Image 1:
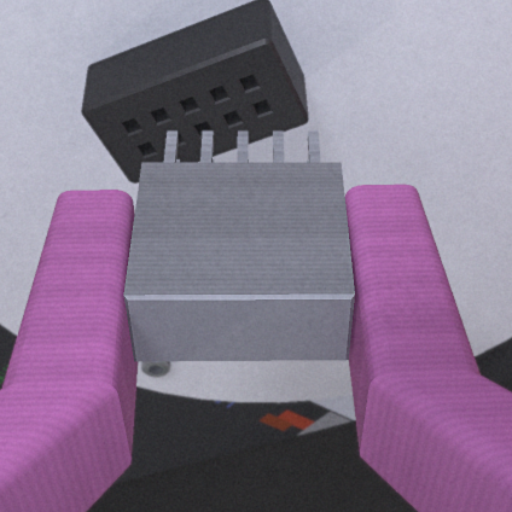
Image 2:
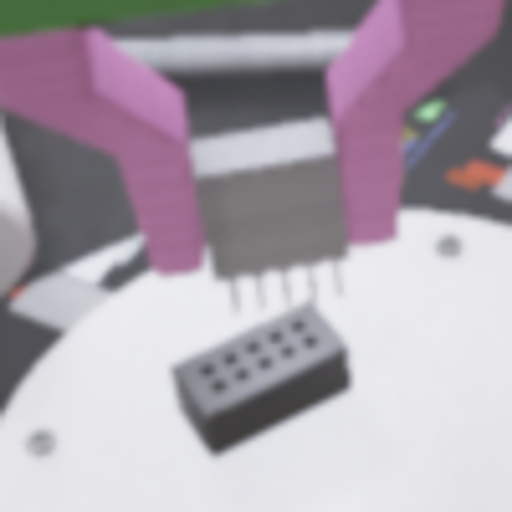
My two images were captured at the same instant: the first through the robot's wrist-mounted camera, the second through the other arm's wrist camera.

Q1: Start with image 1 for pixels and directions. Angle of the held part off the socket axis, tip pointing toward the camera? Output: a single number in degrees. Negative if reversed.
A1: -3
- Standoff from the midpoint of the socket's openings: 8.2 mm
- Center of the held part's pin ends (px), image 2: (288, 294)
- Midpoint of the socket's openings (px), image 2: (259, 355)
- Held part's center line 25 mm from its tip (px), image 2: (262, 148)
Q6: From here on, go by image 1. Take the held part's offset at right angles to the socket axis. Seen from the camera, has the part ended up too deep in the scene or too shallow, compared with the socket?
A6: Too shallow
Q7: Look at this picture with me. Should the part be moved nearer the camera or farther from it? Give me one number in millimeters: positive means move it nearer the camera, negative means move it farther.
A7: -2.4 mm
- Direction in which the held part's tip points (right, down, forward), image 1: [-0.03, -0.72, 0.69]
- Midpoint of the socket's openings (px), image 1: (196, 118)
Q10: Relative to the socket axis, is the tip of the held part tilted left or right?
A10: Right
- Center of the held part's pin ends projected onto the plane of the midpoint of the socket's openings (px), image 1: (241, 100)
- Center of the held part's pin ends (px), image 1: (243, 149)
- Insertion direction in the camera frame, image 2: [0.04, 0.84, 0.54]
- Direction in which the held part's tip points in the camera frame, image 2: [0.08, 0.87, 0.49]
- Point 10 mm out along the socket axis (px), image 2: (251, 302)
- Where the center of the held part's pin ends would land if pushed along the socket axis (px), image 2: (294, 337)
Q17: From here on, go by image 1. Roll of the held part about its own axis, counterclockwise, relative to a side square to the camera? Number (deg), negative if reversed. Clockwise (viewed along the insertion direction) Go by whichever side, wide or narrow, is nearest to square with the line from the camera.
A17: 2
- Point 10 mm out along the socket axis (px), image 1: (195, 179)
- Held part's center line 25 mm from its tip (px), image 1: (240, 329)
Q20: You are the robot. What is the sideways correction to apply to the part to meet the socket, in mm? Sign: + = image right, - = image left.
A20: -4.9 mm
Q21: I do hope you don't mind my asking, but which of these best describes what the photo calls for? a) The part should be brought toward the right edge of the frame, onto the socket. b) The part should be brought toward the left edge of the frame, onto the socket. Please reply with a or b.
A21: b
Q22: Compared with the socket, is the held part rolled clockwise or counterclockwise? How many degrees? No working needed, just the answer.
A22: Clockwise, 23°
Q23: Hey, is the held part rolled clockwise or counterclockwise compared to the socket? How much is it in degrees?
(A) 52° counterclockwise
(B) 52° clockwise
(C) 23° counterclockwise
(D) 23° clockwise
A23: D
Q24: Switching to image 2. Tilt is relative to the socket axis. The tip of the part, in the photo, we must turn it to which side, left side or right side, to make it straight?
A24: left
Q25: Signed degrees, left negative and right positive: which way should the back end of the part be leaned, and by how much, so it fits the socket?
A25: +2°
